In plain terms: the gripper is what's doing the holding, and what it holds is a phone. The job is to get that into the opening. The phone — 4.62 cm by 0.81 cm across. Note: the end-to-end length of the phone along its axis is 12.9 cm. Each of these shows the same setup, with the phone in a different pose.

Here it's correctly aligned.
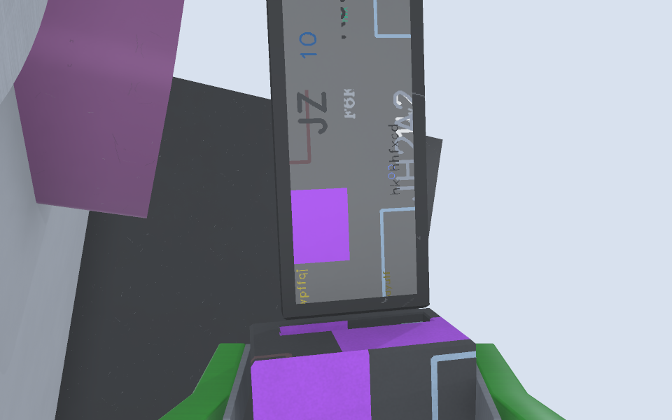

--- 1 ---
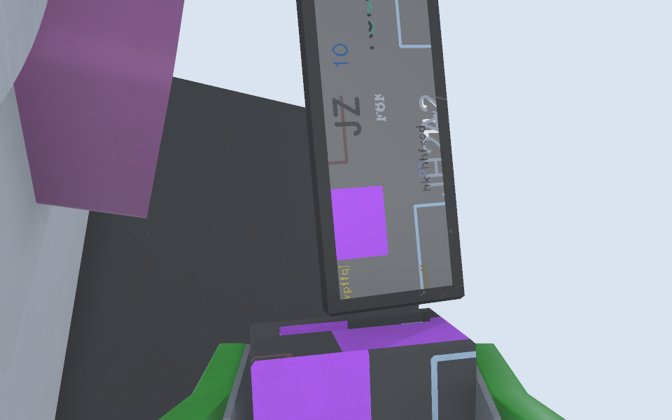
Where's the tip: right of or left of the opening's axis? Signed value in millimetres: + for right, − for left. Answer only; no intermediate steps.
13

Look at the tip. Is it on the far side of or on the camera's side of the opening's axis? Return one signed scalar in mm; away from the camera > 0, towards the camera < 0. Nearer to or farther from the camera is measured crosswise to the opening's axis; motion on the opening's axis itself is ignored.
6

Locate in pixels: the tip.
(394, 305)

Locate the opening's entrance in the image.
(355, 322)

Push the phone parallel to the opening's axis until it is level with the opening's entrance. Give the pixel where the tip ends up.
(395, 316)

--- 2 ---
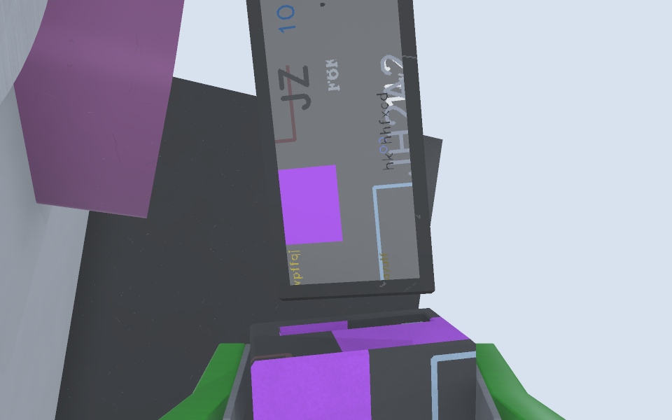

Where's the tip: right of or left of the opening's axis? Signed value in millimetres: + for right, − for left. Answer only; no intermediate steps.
1

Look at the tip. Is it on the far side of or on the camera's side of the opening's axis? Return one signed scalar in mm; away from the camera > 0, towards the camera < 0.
-8

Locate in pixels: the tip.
(356, 294)

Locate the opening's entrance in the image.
(355, 322)

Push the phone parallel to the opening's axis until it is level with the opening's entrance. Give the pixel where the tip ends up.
(358, 330)
